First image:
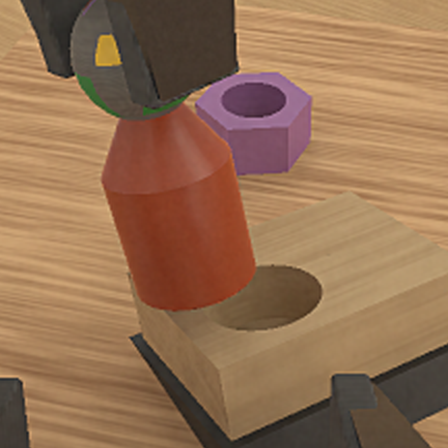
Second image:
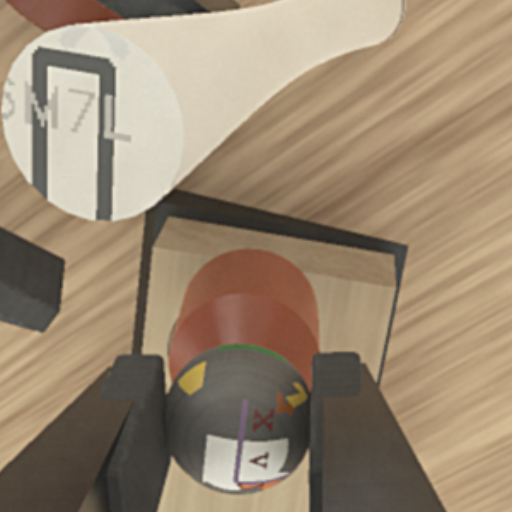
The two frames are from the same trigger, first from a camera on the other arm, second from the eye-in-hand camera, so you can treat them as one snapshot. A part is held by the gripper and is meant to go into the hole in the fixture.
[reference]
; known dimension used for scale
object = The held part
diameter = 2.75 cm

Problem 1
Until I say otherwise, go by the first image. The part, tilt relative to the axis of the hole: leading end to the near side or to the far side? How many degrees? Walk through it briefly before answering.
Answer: If it were straight, the part would be seen about 60° from end-on
It's seen about 61° from end-on
Its rear end leans 61 - 60 = 1° to the far side, so its leading end points to the near side
Answer: Near side, 1°
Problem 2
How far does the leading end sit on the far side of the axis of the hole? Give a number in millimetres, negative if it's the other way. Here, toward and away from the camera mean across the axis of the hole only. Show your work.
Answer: The first image: leading end at (196, 278), hole at (261, 296)
The second image: leading end at (250, 312), hole at (233, 354)
Let g be the gap along the axis, d the offset away from the first image's camera, and s the offset to the right in the first image
s ≈ -14.1 mm
In the first image it looks 5.9 mm out along the axis: 0.85 g + 0.53 d + 0.02 s = 5.9
In the second image it looks 1.4 mm across the axis (right is positive): 0.96 d - 0.29 s = 1.4
Solving: g = 9.0 mm, d = -2.8 mm
Answer: -2.8
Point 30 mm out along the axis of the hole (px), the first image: (245, 177)
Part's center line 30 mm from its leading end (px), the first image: (162, 153)
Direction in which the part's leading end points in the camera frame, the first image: [0.17, 0.78, 0.60]
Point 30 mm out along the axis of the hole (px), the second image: (216, 419)
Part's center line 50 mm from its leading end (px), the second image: (239, 418)
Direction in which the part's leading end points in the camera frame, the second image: [-0.06, -0.40, 0.92]
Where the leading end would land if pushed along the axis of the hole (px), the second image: (254, 296)
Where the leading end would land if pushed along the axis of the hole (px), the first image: (202, 312)
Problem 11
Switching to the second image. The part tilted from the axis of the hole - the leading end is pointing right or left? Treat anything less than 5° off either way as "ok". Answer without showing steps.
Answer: ok
